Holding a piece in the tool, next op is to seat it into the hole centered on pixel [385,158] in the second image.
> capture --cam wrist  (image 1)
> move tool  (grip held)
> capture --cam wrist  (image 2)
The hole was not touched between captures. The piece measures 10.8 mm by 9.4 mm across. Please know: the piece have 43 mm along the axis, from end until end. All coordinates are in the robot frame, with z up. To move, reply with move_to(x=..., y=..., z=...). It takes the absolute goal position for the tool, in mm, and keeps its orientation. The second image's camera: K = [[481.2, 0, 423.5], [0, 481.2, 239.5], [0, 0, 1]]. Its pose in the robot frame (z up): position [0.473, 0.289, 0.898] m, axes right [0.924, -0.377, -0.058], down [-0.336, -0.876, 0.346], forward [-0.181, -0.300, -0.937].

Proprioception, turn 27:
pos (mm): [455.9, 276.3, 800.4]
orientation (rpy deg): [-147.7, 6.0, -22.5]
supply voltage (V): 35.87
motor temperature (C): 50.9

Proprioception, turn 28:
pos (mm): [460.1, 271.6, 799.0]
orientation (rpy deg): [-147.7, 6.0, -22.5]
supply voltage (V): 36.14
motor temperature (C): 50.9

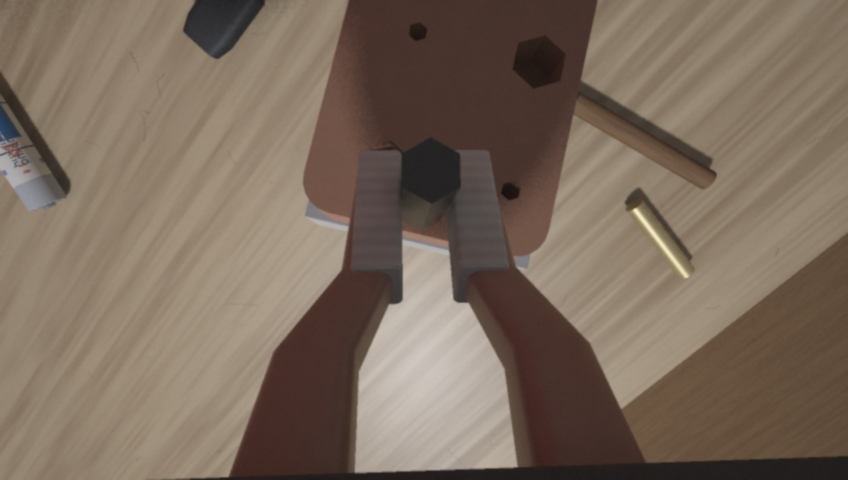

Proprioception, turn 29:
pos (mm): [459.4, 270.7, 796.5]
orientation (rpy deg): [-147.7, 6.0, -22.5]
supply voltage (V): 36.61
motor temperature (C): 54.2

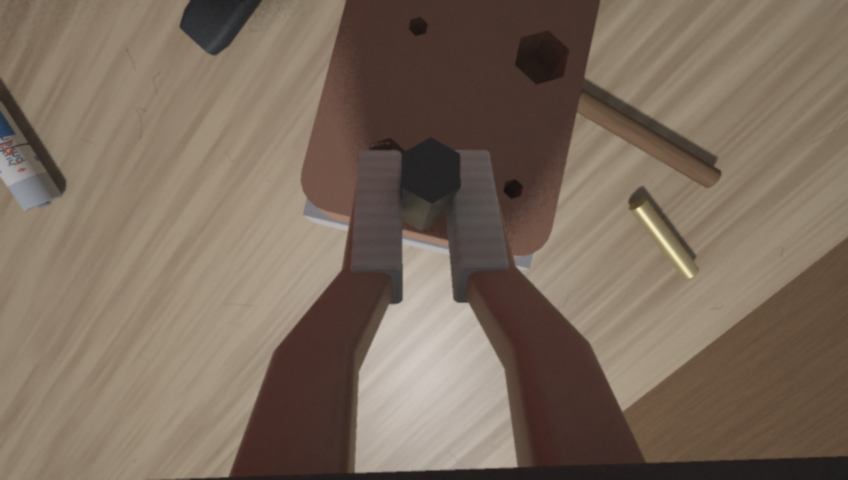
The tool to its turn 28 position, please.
move_to(x=460.1, y=271.6, z=799.0)
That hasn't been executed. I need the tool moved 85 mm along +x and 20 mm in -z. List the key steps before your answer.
Now at [459.4, 270.7, 796.5]
Move by [85.0, 0.0, -20.0]
x: 459.4 + 85.0 = 544.4
y: 270.7 + 0.0 = 270.7
z: 796.5 - 20.0 = 776.5
Final answer: move_to(x=544.4, y=270.7, z=776.5)
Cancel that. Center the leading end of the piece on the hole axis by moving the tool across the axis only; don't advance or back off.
move_to(x=455.8, y=286.6, z=791.3)
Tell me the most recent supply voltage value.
36.61 V
